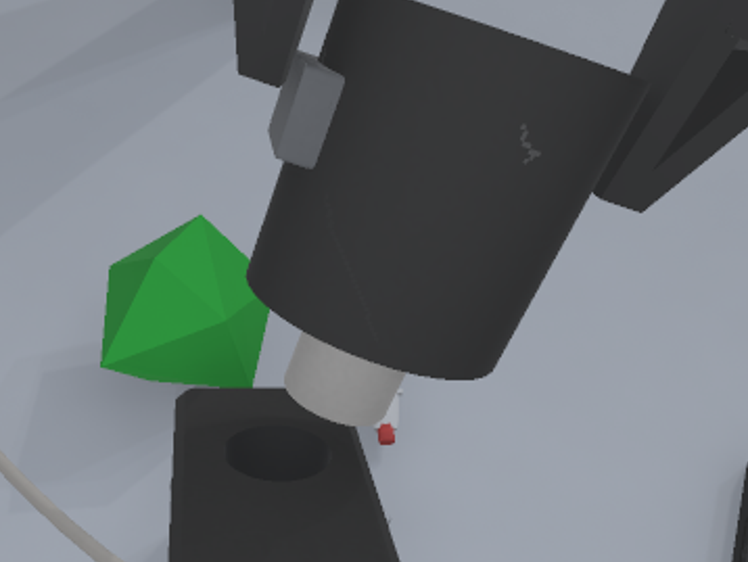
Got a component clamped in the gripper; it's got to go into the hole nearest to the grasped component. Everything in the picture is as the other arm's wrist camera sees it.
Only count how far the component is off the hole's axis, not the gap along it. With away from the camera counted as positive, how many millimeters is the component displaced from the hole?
2.7 mm

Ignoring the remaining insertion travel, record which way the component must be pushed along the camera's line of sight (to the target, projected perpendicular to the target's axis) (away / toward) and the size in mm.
Toward, 2.7 mm

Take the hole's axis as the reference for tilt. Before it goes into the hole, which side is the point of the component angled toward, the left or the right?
It's angled toward the left.

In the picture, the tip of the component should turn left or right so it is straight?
right

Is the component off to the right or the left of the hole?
It's off to the right.

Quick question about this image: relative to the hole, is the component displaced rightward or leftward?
It's displaced rightward.

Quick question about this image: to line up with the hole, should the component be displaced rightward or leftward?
It should be displaced leftward.
